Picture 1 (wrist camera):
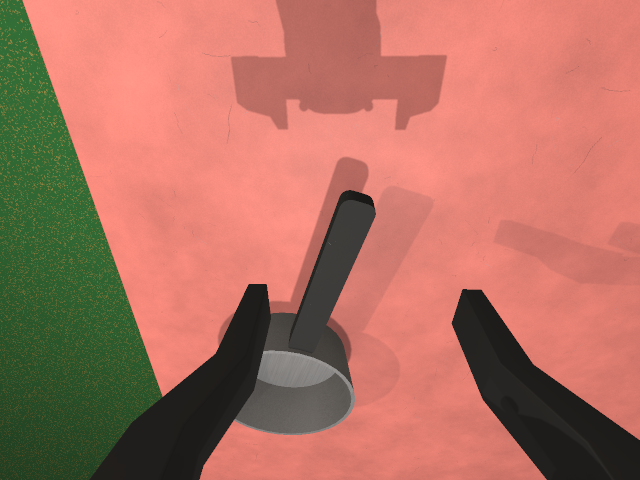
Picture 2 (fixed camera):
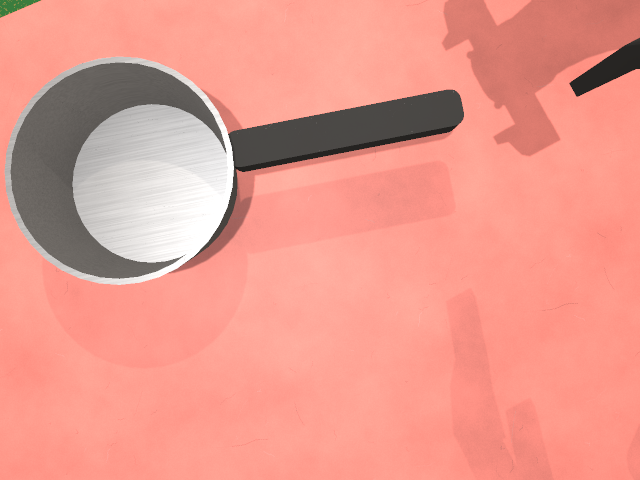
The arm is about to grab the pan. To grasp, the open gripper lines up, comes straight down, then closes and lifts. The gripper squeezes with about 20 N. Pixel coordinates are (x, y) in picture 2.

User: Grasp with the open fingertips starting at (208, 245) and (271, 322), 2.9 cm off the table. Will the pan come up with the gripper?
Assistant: No
